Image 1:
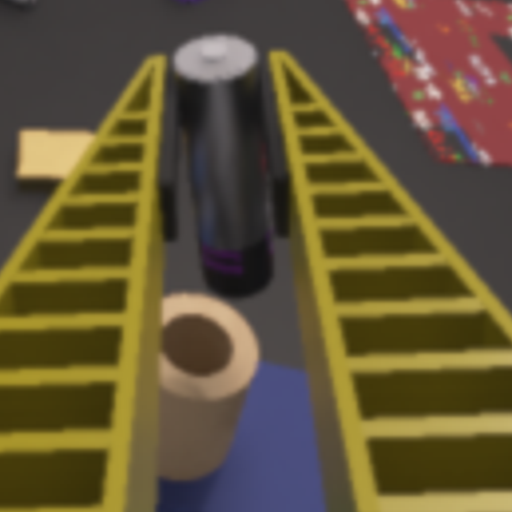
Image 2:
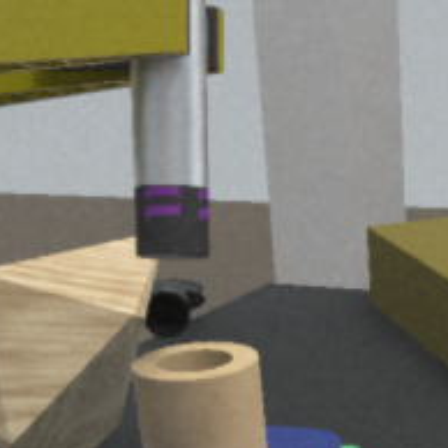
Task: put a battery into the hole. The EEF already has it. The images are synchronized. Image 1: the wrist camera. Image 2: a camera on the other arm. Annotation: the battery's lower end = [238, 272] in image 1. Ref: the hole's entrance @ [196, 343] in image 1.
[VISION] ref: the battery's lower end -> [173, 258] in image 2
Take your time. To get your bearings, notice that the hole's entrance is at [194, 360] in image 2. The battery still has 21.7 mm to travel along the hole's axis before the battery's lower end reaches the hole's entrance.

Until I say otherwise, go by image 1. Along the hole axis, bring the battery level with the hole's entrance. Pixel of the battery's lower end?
[217, 347]
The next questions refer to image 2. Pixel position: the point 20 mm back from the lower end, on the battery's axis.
[170, 148]
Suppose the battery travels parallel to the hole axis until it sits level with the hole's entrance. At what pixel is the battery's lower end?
[186, 367]
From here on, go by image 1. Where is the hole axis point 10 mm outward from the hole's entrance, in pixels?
[205, 309]
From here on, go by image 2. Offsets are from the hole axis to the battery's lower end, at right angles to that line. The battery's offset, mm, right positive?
-2 mm
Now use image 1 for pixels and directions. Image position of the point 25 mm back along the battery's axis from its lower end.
[227, 172]
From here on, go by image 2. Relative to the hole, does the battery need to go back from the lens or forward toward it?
Back from the lens, 4 mm.
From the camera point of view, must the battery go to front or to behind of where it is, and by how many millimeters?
To behind, 4 mm
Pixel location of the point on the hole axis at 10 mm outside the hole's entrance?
[189, 311]
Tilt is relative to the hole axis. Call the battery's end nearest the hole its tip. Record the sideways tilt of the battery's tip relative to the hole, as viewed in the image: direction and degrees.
Left, 6°
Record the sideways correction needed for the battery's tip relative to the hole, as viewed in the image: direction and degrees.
Right, 6°
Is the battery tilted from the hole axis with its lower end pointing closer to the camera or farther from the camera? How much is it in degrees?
15° closer
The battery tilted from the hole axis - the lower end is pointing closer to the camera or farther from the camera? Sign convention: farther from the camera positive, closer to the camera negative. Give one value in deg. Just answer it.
-15
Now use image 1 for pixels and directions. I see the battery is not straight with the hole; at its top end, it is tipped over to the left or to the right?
It is tipped to the left.
